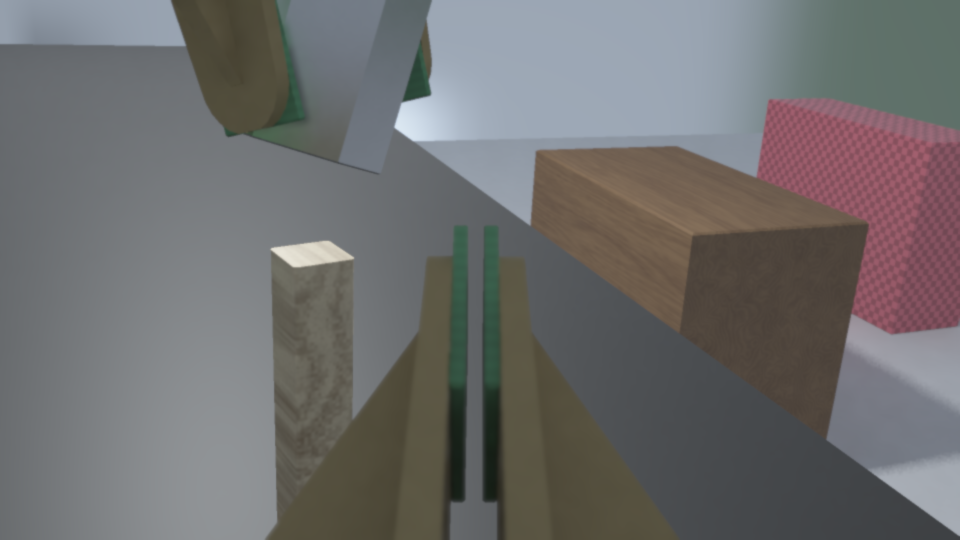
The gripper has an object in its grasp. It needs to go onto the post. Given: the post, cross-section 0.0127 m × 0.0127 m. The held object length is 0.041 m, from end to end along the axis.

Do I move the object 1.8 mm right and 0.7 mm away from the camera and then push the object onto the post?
Not yet. Swing the object's rear end 16 deg left and 12 deg toward the camera, pivoting on its leading end. Then make that move, and slide it straight on.

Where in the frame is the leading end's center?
[301, 151]

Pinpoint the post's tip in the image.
[312, 253]

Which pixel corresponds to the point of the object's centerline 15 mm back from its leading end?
[324, 74]

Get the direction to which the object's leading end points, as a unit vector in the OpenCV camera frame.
[-0.29, 0.95, 0.08]

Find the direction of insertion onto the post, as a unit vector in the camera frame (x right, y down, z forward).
[-0.05, 0.94, 0.33]

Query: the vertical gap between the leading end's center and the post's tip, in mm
20.6

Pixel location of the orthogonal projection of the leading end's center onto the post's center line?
[311, 150]

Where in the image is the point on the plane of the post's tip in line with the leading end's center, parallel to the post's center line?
[302, 254]

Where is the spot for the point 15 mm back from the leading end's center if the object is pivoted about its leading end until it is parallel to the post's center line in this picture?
[300, 70]
